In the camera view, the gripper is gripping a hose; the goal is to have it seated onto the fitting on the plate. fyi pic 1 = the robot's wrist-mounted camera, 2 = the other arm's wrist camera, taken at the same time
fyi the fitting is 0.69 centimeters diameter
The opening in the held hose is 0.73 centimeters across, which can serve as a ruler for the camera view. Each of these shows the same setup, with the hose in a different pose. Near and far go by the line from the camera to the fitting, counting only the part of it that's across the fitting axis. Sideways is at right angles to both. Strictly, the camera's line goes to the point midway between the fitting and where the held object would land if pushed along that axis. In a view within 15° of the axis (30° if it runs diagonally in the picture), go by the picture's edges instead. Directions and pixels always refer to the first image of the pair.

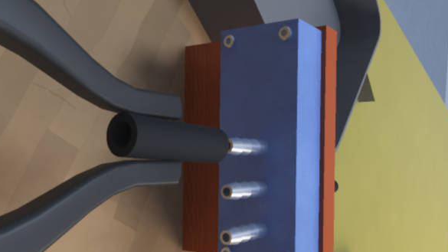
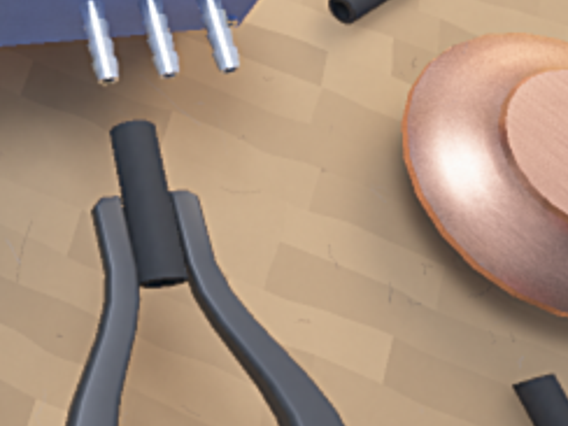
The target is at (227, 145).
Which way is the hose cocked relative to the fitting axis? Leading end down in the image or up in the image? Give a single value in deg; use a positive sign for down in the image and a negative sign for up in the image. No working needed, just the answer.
3
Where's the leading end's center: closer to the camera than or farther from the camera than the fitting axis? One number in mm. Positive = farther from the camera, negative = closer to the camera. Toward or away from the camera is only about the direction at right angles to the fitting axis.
-8.0
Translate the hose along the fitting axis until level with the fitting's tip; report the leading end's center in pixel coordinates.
(244, 147)

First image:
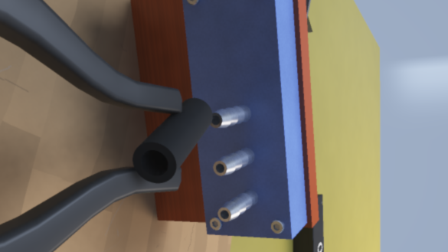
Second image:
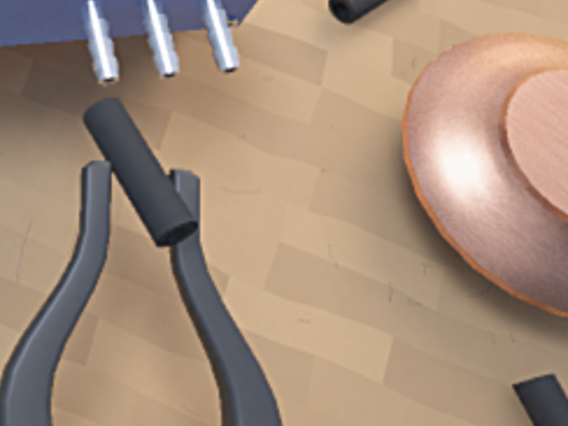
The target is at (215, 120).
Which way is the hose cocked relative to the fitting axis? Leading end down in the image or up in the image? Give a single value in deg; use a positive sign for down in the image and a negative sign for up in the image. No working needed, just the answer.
-15
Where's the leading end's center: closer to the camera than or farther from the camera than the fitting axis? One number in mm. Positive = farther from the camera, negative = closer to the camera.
2.8
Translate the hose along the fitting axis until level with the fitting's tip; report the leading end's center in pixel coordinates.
(206, 112)

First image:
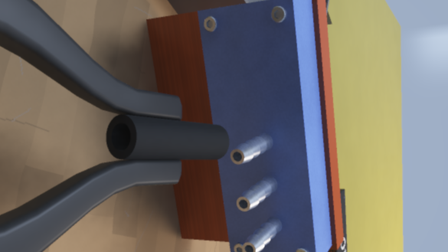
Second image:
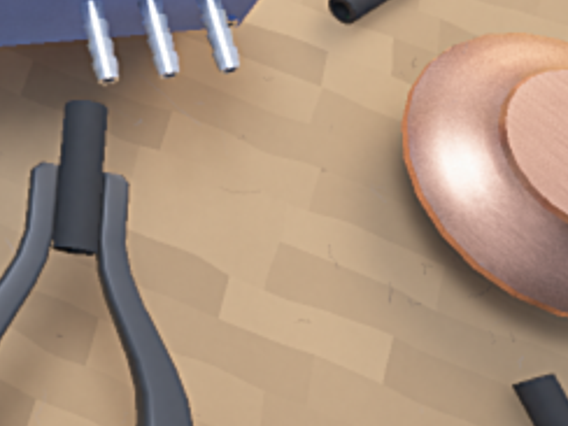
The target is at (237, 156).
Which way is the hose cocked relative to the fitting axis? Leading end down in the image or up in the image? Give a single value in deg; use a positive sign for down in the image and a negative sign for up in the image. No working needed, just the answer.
17
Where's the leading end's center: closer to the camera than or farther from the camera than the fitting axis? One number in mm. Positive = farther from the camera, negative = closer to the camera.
2.0
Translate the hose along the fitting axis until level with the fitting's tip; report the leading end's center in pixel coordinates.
(223, 139)

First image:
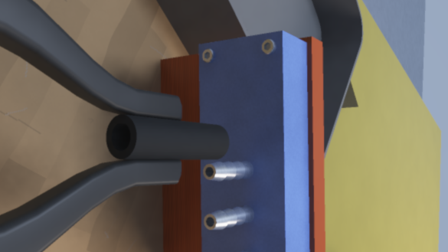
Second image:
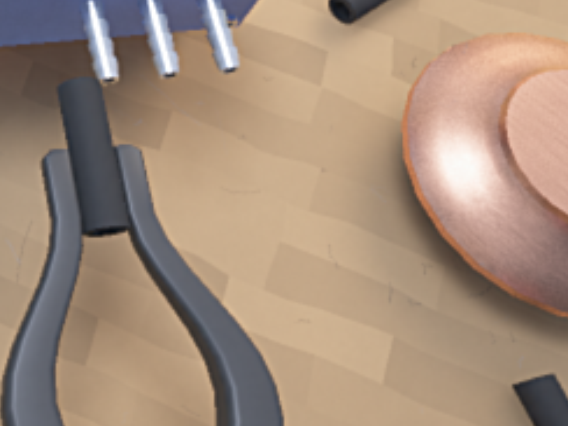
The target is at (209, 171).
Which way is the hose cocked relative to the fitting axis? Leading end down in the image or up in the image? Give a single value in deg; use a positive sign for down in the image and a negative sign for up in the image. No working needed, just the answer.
1
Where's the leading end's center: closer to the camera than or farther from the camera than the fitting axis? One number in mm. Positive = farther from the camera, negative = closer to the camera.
-4.5
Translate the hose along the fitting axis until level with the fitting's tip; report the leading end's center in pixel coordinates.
(220, 142)
